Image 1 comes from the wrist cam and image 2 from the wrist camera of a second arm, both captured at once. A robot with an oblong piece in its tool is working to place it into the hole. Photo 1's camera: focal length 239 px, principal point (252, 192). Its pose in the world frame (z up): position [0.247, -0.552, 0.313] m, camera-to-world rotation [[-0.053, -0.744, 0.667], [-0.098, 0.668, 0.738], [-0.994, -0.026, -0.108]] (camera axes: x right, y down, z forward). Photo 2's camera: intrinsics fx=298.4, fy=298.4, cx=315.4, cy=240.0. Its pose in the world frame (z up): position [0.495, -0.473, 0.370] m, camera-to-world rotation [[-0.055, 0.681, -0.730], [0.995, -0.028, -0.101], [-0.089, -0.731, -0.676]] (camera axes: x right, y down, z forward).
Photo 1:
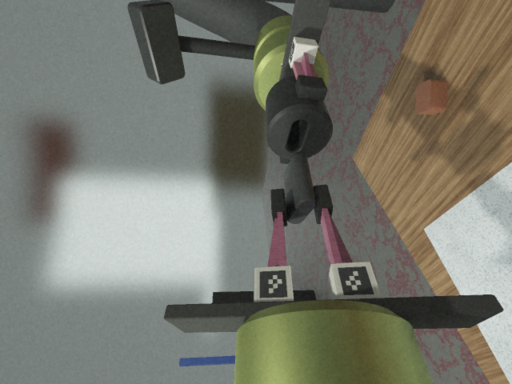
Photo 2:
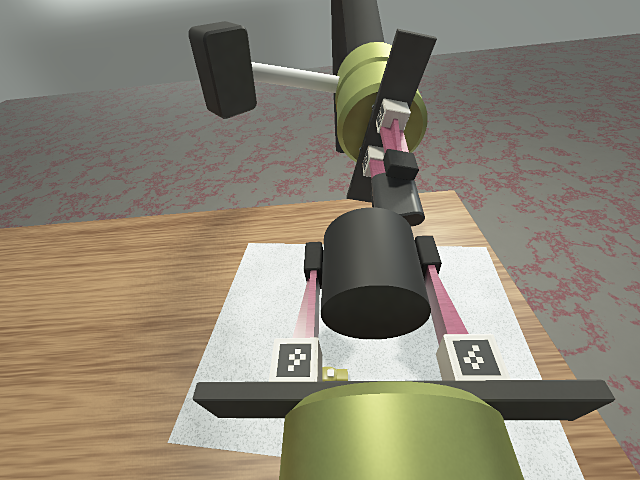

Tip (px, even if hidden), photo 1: (294, 166)
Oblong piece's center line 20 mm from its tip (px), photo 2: (395, 198)

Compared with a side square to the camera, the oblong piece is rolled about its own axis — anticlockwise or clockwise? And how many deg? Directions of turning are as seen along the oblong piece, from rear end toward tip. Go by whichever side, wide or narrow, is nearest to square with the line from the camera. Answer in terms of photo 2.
Anticlockwise, 1 degree
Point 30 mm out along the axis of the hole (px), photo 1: (302, 166)

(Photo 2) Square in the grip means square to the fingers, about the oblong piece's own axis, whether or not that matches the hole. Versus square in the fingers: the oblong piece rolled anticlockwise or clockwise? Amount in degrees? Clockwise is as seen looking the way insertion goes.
Clockwise, 27 degrees
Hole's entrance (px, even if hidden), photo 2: (368, 235)

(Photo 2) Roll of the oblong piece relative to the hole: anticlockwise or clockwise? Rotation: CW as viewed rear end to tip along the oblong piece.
Clockwise
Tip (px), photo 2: (400, 222)
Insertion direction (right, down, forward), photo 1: [0.02, -0.74, 0.67]
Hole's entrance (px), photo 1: (297, 137)
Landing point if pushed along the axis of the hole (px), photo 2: (403, 236)
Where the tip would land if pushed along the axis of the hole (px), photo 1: (293, 157)
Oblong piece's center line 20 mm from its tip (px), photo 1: (297, 187)
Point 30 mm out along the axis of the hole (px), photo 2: (364, 198)
